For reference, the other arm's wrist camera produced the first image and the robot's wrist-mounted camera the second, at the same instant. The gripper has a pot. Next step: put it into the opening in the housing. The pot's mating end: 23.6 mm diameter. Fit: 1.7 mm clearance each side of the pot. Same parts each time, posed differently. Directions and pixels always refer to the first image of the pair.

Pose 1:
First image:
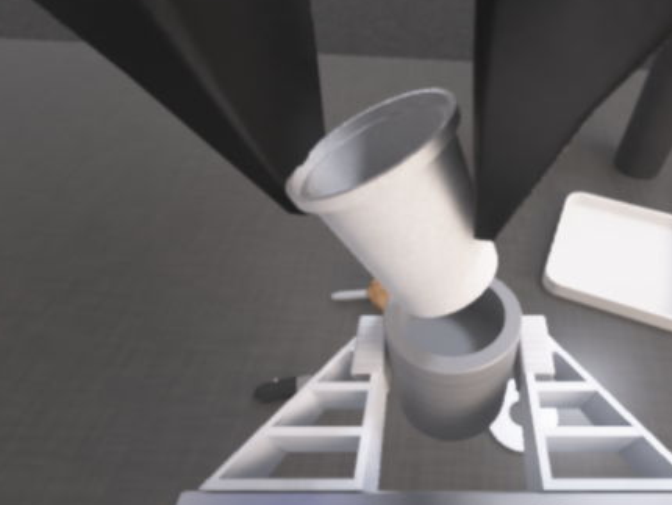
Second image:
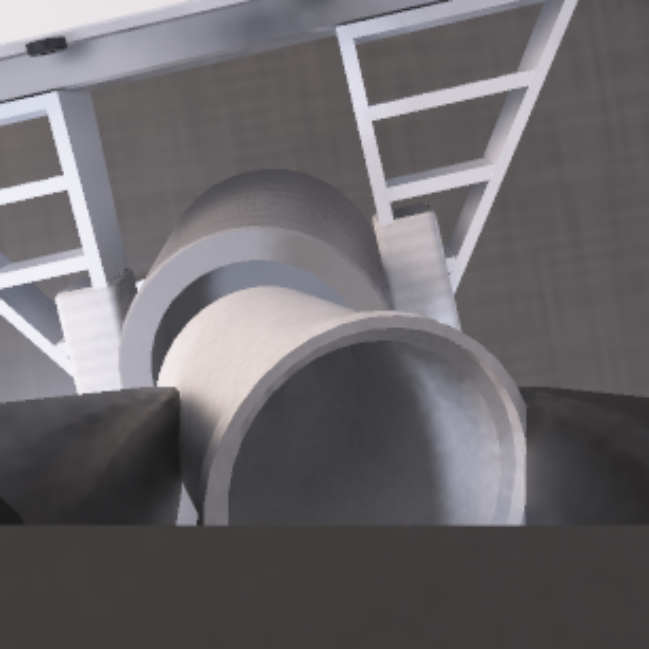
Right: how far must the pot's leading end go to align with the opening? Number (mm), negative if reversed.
1.9
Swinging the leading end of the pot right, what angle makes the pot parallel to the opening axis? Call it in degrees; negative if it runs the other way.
-22
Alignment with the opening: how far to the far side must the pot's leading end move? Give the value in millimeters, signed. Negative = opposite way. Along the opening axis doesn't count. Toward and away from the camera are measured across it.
2.5

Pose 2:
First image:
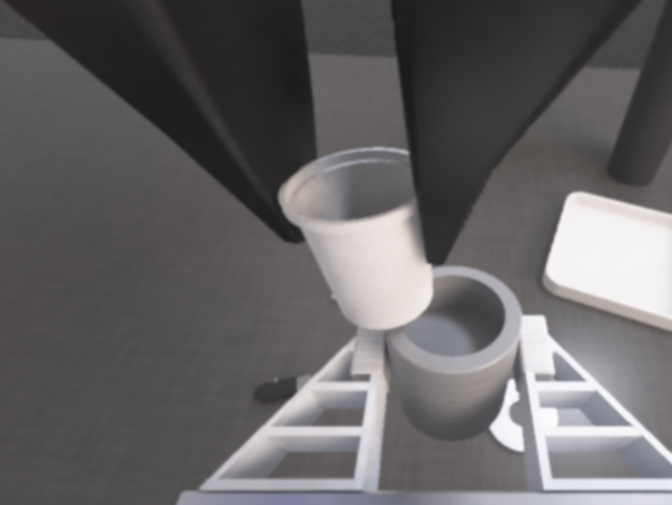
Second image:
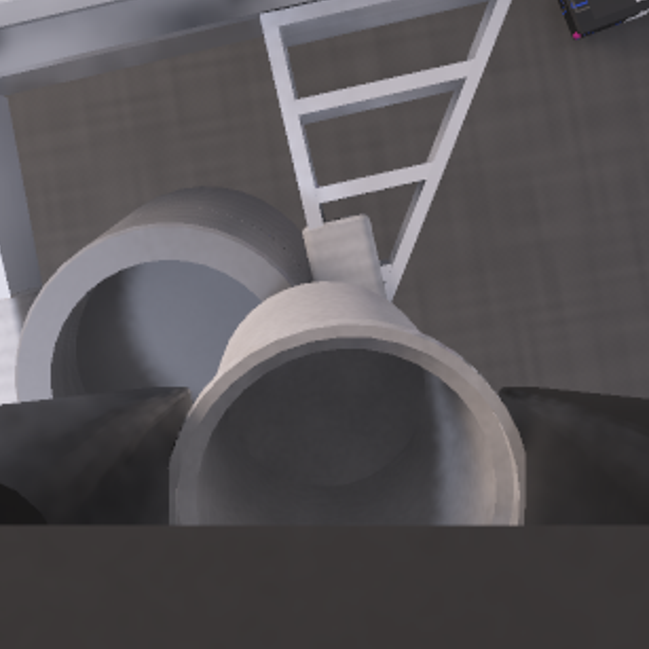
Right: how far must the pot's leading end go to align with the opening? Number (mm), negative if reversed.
16.2
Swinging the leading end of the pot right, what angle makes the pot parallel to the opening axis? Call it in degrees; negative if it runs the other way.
-3
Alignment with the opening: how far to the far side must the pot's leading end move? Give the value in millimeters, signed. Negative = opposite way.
-6.2

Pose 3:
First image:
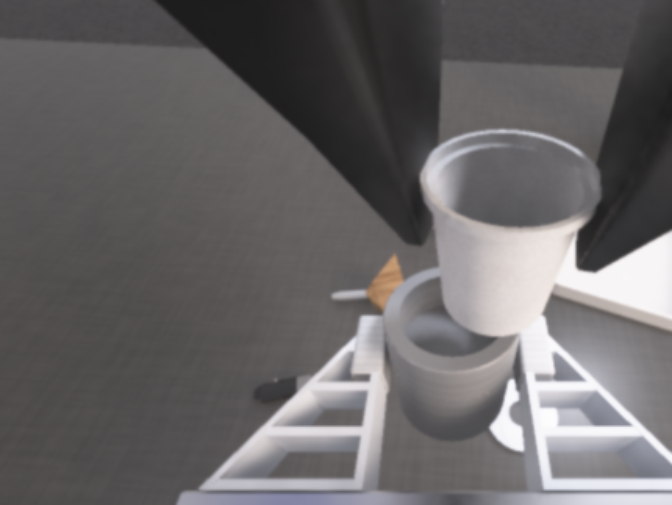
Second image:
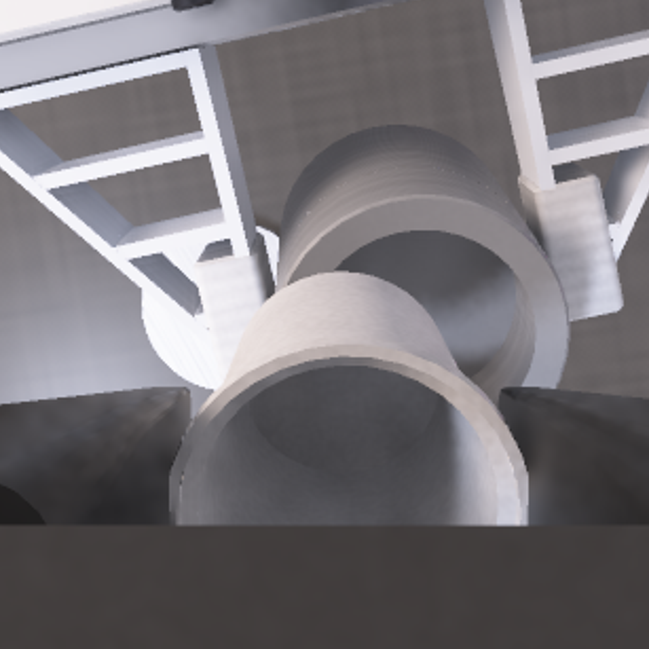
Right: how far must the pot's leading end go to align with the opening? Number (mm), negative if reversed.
-9.6
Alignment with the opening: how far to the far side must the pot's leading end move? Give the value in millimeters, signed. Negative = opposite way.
0.7

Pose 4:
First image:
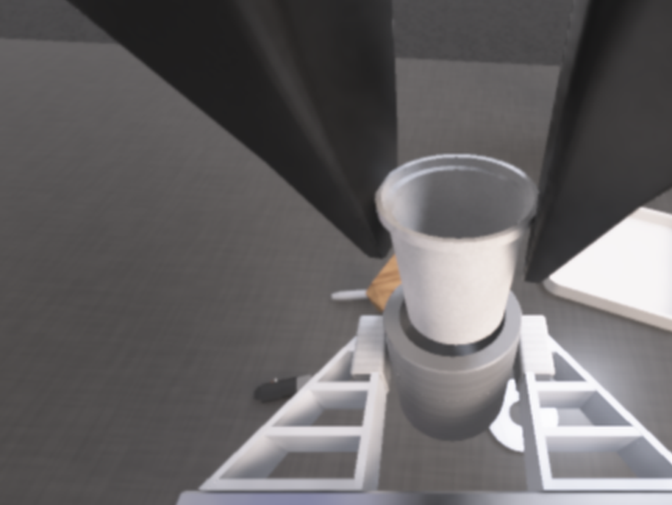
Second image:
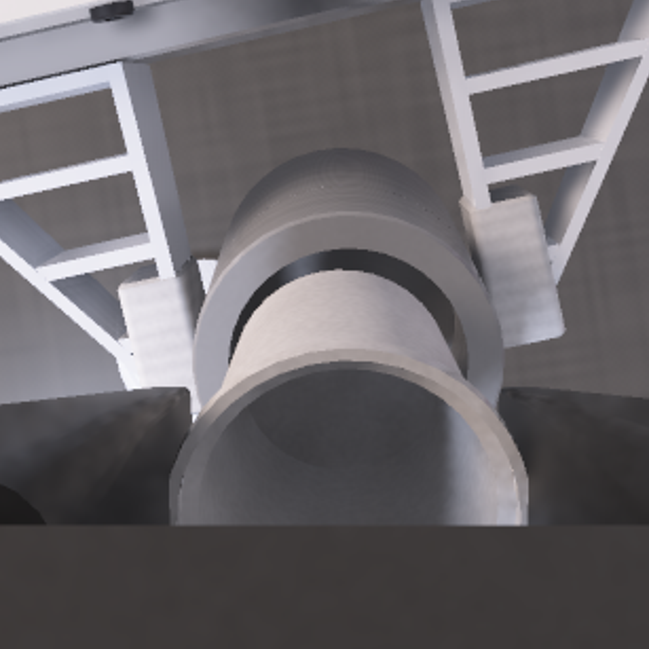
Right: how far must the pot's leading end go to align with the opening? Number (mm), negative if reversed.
-0.8
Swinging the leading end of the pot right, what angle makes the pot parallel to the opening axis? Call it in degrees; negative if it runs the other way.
0
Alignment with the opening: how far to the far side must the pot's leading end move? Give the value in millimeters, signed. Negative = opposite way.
0.3
